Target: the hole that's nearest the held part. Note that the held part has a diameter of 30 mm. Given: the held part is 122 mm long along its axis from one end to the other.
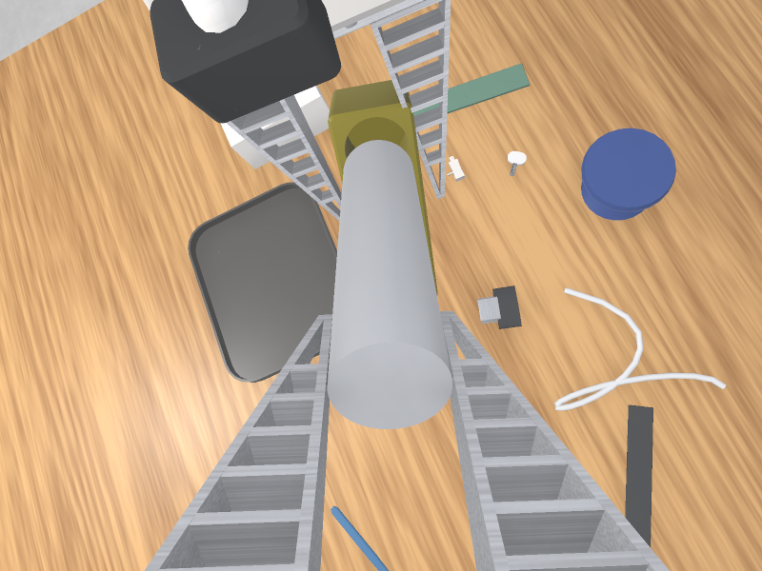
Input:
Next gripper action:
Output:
It's lined up and straight, so push it straight in.
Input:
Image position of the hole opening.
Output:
(377, 149)
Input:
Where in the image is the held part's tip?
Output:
(378, 173)
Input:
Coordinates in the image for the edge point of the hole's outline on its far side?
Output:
(378, 178)
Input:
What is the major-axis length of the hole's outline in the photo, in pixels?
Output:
65 px
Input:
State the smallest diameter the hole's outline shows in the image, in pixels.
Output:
61 px
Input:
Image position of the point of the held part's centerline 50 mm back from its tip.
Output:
(381, 234)
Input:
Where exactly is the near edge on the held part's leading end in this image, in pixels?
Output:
(376, 140)
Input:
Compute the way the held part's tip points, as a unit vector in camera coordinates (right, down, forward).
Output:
[-0.03, -0.59, 0.81]
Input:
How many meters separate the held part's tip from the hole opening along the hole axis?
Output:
0.028 m
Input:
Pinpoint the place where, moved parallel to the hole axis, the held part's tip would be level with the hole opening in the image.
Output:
(377, 149)
